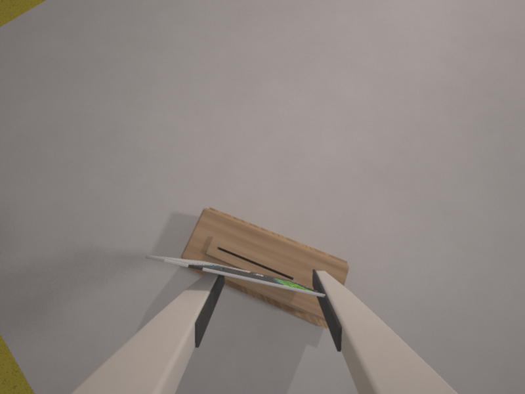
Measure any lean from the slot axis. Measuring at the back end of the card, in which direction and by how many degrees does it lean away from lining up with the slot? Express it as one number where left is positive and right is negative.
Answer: -2°
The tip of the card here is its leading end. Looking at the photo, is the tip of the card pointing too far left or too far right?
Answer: It's pointing too far left.
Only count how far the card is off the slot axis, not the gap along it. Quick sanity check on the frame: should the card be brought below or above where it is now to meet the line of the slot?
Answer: Above
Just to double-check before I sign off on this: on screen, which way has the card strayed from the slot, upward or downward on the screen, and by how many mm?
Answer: Downward, 5.5 mm
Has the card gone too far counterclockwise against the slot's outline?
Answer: Yes
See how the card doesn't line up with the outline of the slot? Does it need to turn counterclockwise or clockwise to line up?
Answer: clockwise
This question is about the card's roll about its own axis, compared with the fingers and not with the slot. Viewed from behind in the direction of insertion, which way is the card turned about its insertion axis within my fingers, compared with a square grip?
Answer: Clockwise
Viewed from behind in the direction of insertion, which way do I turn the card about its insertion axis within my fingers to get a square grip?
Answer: Anticlockwise
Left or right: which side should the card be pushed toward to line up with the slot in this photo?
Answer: right
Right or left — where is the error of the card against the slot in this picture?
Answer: Left
